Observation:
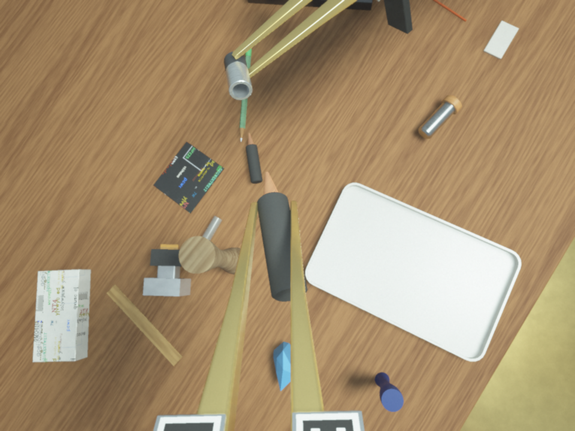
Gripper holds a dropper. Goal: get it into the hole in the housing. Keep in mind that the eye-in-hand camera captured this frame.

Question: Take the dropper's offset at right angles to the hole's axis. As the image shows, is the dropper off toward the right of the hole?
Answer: Yes

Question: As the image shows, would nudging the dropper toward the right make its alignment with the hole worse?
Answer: Yes
